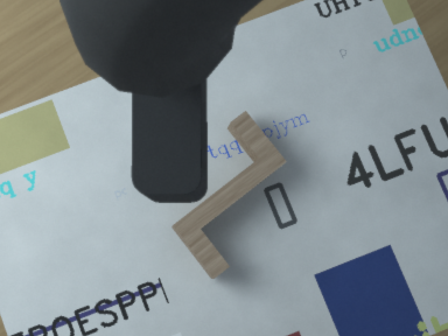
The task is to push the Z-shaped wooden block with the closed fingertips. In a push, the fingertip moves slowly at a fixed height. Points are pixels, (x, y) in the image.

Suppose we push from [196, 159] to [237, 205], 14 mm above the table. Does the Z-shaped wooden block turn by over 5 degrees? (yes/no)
no
